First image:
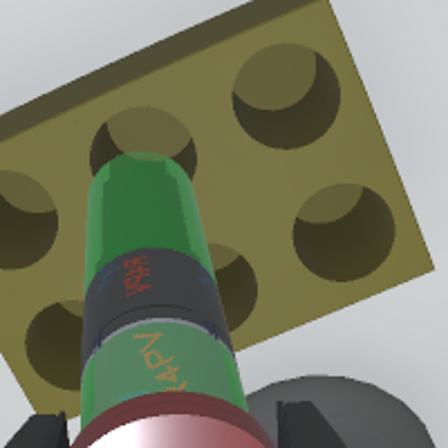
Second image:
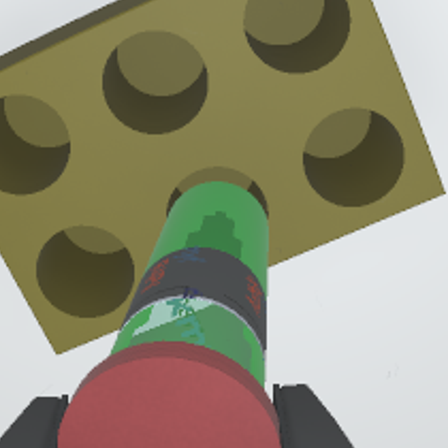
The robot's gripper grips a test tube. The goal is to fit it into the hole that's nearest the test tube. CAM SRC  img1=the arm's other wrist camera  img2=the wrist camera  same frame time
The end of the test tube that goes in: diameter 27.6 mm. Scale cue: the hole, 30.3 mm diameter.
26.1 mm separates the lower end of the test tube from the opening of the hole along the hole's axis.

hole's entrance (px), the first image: (143, 159)
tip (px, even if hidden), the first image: (141, 200)
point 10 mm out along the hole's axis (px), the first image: (141, 168)
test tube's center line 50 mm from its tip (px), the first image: (149, 283)
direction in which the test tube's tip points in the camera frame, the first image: [-0.11, -0.43, 0.89]
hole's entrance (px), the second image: (217, 216)
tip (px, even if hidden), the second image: (217, 230)
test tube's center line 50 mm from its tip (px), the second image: (204, 290)
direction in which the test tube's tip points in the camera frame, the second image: [0.05, -0.31, 0.95]
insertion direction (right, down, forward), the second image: [-0.03, -0.38, 0.93]
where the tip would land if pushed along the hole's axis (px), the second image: (215, 201)
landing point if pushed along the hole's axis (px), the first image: (145, 174)
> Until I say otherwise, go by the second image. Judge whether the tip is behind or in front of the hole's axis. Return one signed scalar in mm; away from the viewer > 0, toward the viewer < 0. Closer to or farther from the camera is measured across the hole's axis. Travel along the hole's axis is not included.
-4.6
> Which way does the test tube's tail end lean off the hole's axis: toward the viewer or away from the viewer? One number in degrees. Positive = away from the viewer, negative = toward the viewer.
-4
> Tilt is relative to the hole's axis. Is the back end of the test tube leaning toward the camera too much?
Yes
